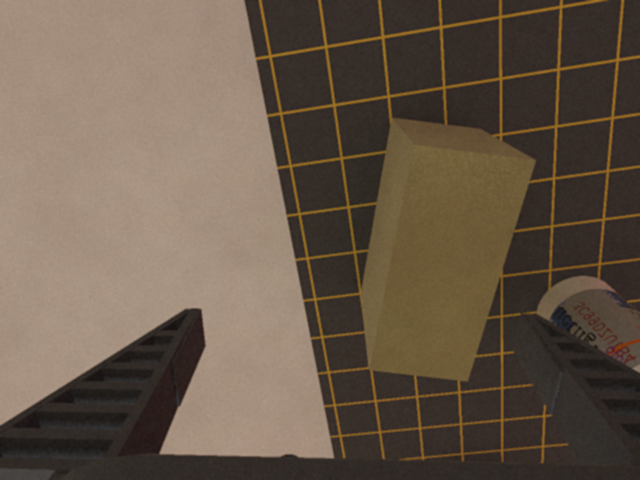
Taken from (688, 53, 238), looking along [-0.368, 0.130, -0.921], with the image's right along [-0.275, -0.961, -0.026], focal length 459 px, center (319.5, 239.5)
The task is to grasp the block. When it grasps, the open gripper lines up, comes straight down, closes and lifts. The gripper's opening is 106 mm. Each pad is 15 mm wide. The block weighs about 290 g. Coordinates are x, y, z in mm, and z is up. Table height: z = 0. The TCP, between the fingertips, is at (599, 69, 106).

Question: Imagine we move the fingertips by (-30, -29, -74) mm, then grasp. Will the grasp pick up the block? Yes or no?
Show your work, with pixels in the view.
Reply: Open fingertips: (316, 279) and (527, 282)
Their height above the table: 32 mm
Way in: clear.
The fingers overlap it by 37 mm from their tips.
Width at the pads: 46 mm
Once gripped, the pads press on it about 5° from head-on.
Weight: about 290 g
Center of mass: (427, 242), 22 mm horizontally from the middle of where it's gripped
The pads can hold that.
Answer: Yes
